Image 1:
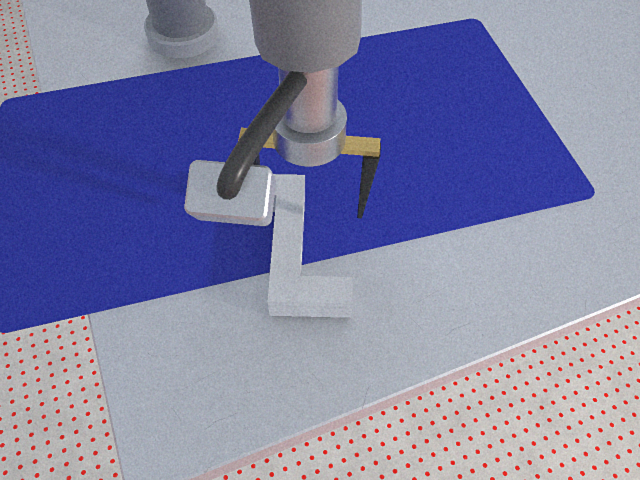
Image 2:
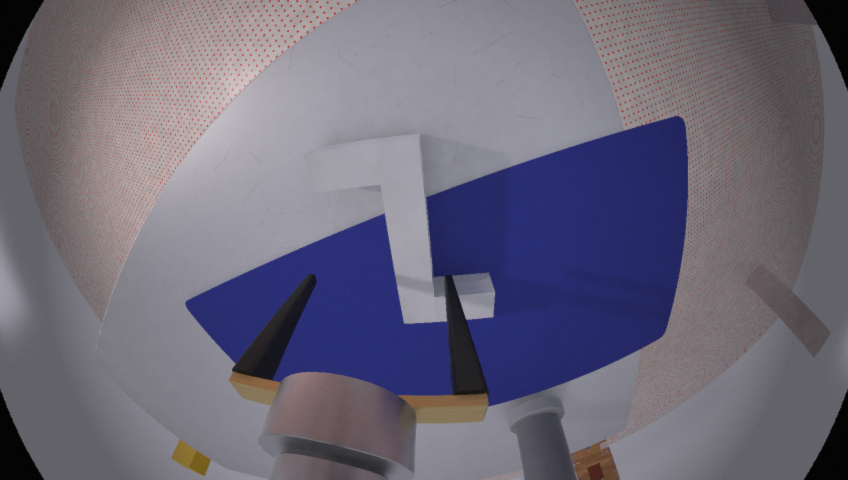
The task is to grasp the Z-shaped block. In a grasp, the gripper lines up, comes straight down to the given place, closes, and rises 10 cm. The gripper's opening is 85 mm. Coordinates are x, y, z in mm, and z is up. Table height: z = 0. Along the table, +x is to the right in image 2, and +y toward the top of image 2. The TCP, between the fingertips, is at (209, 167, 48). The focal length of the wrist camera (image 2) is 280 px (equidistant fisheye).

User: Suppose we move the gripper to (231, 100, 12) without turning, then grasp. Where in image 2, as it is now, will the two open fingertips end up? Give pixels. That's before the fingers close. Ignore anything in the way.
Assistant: (368, 317) and (464, 317)

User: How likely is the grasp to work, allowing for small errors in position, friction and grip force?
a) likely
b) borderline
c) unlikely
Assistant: c

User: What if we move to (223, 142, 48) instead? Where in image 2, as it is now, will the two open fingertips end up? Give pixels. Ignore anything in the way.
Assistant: (341, 308) and (462, 309)
